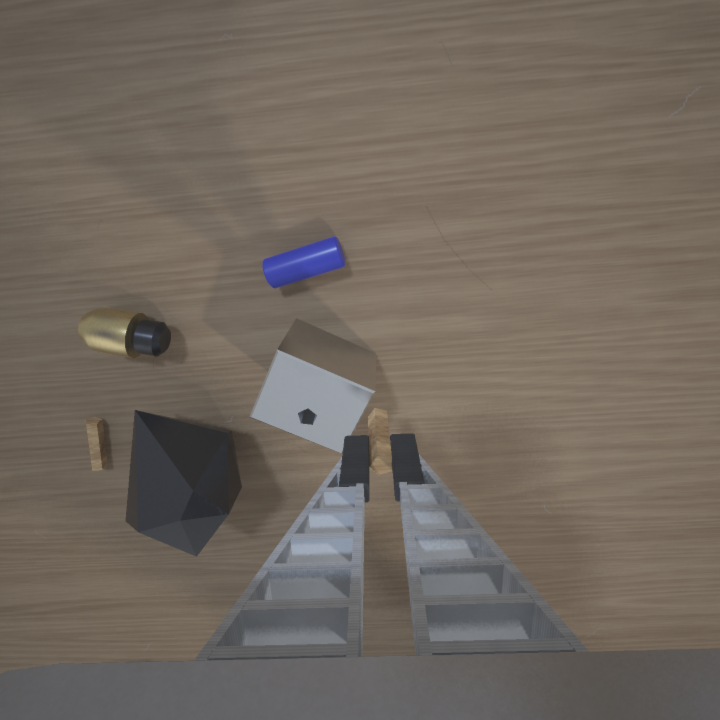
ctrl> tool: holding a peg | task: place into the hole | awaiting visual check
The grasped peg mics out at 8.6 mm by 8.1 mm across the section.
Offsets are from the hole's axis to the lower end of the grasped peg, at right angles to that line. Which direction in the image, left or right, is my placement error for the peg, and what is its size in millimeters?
Right, 30.8 mm
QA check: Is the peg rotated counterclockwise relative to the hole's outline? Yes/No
Yes
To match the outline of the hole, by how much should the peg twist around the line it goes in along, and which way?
Clockwise, 28°.
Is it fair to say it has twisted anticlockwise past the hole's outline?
Yes
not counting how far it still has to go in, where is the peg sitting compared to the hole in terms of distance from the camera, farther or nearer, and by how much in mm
nearer, 10.5 mm
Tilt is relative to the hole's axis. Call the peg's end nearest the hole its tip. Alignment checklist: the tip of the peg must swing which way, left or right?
right
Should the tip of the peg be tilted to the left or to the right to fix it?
The tip should be tilted to the right.
